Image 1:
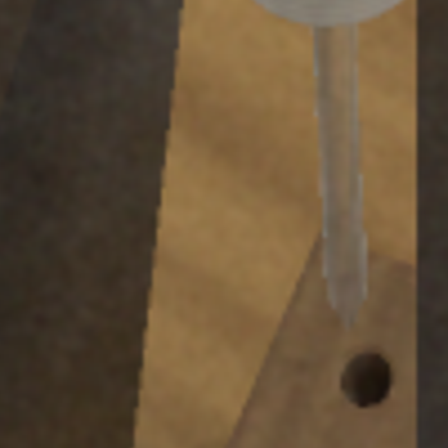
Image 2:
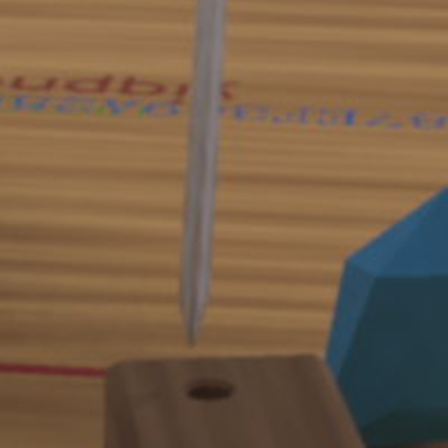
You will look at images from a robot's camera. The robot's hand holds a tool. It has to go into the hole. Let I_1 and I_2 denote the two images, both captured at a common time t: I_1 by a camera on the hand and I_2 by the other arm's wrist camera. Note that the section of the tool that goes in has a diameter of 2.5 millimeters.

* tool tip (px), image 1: (348,327)
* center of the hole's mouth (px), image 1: (364,378)
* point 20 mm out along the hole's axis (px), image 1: (254,303)
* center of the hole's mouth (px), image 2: (208,389)
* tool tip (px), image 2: (190,346)
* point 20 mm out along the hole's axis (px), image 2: (214,151)
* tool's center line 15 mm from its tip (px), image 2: (201,164)
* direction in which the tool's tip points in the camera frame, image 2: [-0.04, 0.97, -0.24]
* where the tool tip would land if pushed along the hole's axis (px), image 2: (189,378)
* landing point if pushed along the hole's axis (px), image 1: (362,337)
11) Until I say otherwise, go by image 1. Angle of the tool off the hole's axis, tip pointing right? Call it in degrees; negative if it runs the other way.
-15.8
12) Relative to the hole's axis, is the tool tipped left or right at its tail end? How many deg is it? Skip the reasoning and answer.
15.8° right
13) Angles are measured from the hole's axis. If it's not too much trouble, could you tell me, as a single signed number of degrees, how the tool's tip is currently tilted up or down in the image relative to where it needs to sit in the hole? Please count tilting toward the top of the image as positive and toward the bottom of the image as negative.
-22.3°
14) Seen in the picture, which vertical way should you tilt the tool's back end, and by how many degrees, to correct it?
Down, 22.3°
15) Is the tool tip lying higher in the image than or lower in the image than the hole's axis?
higher
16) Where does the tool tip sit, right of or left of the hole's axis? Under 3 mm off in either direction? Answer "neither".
neither
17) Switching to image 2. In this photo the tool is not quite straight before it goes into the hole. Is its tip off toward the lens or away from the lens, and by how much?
Toward the lens, 27.7°
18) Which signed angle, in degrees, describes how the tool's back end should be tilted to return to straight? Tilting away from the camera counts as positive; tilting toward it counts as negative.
-27.7°
